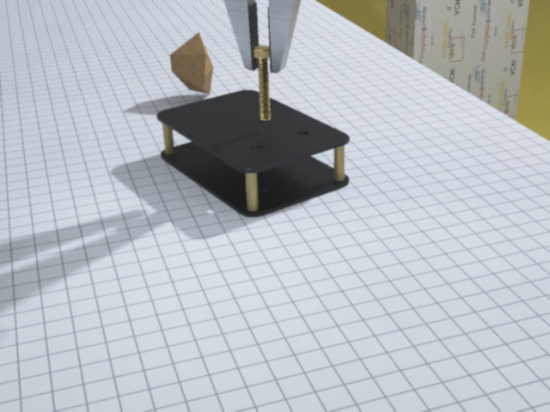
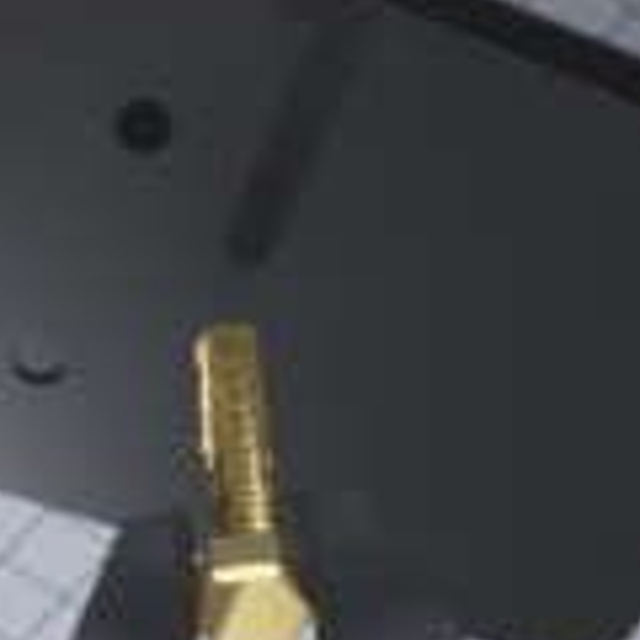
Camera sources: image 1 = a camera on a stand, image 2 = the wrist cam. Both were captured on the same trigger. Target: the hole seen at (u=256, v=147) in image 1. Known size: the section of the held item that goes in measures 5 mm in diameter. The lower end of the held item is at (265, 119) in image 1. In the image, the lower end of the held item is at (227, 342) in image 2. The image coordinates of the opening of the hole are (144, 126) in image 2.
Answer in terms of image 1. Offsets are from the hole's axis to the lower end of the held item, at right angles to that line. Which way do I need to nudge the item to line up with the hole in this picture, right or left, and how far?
Left, 5 mm

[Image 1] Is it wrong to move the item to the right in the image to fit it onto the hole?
Yes

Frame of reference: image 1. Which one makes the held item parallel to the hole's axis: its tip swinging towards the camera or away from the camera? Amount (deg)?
0.0°

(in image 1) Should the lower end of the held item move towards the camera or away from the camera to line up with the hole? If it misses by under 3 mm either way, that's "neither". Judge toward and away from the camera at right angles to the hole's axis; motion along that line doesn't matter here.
Towards

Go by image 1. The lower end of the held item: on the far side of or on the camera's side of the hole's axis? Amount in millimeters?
Far side, 20 mm
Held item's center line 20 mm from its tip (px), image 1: (263, 78)
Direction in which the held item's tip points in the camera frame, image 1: [0.03, 0.89, 0.46]
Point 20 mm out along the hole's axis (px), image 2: (142, 232)
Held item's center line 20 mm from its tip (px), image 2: (239, 481)
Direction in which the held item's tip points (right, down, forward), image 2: [-0.04, -0.39, 0.92]
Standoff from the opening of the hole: 6 mm
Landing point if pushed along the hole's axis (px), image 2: (224, 309)
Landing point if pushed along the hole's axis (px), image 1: (265, 130)

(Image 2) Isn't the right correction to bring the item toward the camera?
Yes
